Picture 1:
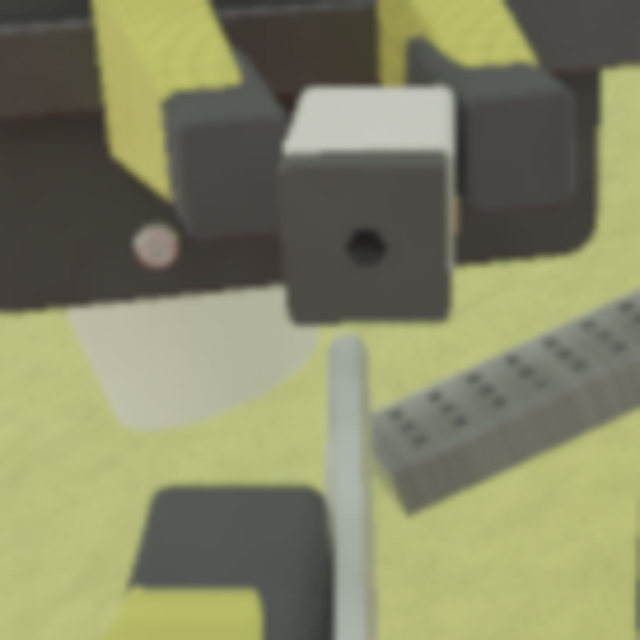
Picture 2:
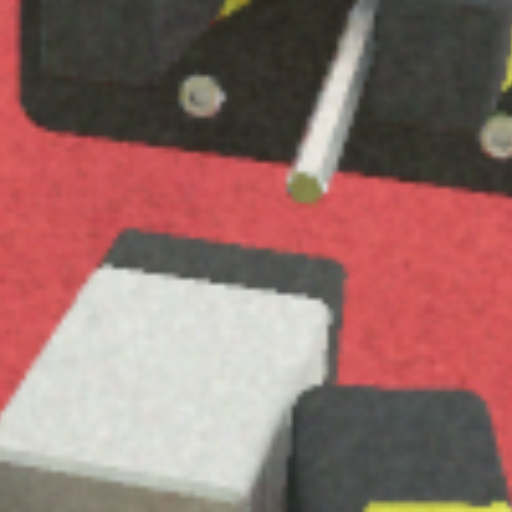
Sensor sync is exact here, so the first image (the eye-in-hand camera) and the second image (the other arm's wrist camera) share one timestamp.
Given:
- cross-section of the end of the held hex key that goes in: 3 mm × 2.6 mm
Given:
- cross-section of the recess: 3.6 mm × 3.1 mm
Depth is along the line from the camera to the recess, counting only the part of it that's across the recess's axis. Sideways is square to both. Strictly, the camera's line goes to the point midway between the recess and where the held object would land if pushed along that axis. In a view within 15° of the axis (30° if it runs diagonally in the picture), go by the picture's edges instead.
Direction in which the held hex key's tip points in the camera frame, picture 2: [-0.21, 0.58, -0.78]
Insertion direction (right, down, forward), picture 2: [-0.28, 0.59, -0.76]
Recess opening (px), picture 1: (366, 247)
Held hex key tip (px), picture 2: (305, 188)
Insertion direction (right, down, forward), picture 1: [0.01, -0.54, 0.84]

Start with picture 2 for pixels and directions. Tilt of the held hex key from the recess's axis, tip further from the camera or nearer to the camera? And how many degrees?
Nearer, 2.5 degrees

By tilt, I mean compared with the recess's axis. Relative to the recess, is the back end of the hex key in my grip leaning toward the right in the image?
No

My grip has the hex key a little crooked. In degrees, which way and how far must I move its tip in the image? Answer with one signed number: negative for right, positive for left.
2.9°
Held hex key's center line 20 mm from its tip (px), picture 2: (343, 85)
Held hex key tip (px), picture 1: (347, 349)
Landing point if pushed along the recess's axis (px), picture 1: (364, 247)
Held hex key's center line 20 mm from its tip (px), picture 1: (349, 473)
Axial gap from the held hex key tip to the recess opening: 22.8 mm
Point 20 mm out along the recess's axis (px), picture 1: (352, 335)

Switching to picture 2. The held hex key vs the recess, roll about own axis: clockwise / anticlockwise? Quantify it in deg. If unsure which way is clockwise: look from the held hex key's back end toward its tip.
Hard to tell from this view: probably between 22.0 degrees clockwise and 7.0 degrees anticlockwise. A closer look or another angle would help.
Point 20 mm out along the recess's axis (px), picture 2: (295, 205)
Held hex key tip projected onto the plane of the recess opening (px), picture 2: (227, 343)
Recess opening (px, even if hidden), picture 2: (225, 343)

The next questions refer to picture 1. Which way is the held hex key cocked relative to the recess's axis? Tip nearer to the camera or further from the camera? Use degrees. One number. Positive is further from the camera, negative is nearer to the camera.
-0.6
